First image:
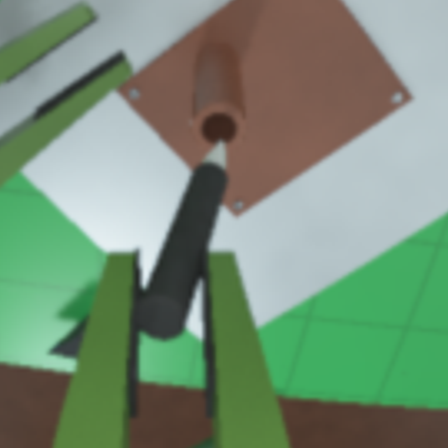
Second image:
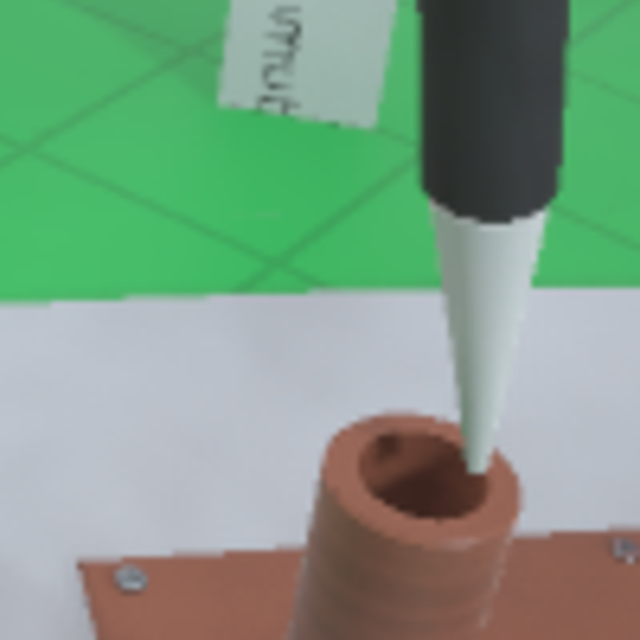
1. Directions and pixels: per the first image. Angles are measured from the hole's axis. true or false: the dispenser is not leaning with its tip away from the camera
false
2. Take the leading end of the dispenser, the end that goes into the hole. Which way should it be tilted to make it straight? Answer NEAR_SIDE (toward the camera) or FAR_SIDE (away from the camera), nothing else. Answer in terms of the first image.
NEAR_SIDE
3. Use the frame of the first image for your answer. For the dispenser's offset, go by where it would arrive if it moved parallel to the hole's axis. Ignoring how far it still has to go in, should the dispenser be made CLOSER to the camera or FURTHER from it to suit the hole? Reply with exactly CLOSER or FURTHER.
CLOSER
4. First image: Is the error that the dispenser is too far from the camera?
Yes
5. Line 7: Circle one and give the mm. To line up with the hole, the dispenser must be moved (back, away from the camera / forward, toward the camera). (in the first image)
Forward, toward the camera, 4 mm
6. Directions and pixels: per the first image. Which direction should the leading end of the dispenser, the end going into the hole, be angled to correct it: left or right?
left
